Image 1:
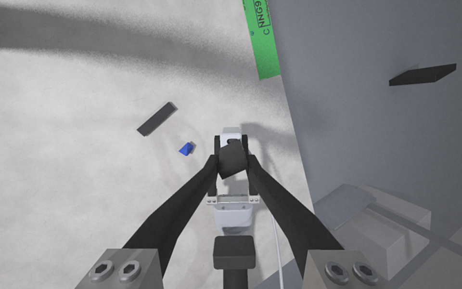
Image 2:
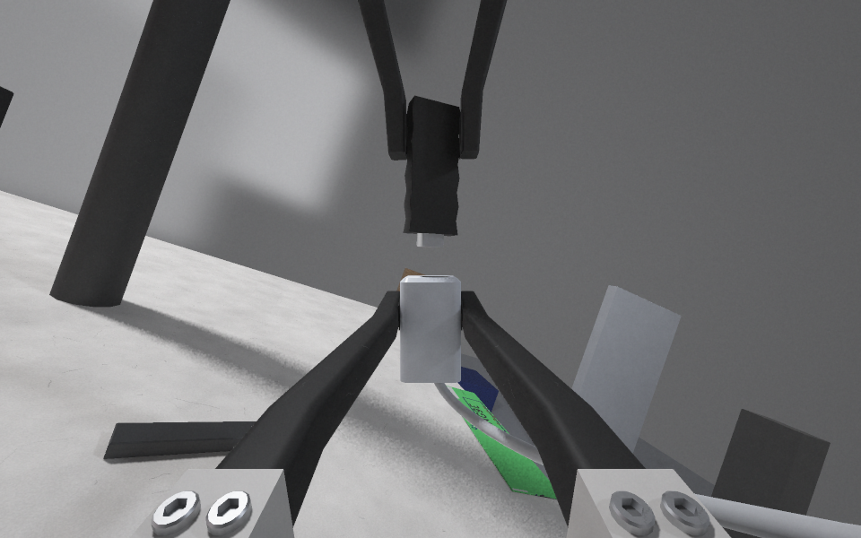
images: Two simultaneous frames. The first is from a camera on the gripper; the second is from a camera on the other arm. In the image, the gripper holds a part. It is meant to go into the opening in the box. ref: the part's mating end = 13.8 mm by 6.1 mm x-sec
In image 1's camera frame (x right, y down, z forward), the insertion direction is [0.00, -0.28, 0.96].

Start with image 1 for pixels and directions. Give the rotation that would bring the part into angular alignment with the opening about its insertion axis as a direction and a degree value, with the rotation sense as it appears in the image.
clockwise 23.8 deg
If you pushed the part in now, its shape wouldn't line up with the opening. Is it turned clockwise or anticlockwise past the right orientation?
It's turned anticlockwise past it.
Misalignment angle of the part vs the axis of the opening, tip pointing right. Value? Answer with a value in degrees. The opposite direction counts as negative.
-1.7
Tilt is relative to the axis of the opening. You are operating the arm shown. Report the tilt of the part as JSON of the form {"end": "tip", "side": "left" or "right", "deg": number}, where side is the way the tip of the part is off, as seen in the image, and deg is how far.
{"end": "tip", "side": "left", "deg": 1.7}
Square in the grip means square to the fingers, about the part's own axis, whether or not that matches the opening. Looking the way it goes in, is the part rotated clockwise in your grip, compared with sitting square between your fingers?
No
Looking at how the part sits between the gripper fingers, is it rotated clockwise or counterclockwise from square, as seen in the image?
Counterclockwise
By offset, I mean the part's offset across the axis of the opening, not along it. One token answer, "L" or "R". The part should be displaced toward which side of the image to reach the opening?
R
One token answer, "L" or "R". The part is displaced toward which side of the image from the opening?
L
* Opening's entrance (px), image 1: (232, 141)
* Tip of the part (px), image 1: (230, 145)
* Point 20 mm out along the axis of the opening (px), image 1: (232, 146)
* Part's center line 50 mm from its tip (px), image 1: (232, 161)
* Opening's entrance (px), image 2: (435, 276)
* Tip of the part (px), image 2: (430, 247)
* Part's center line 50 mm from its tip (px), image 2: (433, 144)
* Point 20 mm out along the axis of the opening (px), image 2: (435, 235)
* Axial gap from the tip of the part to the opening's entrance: 14.5 mm
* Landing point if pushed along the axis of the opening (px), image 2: (430, 276)
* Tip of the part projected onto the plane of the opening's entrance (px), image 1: (230, 142)
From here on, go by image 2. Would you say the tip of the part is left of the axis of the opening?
Yes
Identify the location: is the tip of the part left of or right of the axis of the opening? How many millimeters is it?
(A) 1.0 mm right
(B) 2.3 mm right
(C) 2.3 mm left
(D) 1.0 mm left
C
